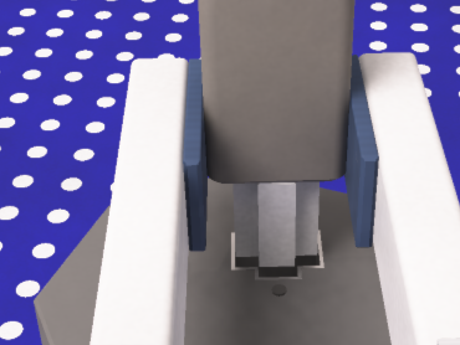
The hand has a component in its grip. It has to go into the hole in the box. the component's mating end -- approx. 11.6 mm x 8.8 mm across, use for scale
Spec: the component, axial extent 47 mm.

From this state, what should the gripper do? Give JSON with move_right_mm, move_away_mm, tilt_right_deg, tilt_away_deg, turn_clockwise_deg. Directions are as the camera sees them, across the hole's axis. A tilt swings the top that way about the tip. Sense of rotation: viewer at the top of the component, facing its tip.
{"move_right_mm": 0.2, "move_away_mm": 0.0, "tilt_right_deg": 0, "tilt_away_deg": 0, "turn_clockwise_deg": 0}
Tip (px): [275, 241]
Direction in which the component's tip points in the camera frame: [0.02, 0.81, 0.59]
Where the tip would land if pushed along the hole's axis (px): [275, 250]
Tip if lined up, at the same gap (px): [276, 241]
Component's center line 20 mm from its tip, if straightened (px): [275, 128]
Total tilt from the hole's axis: 0°
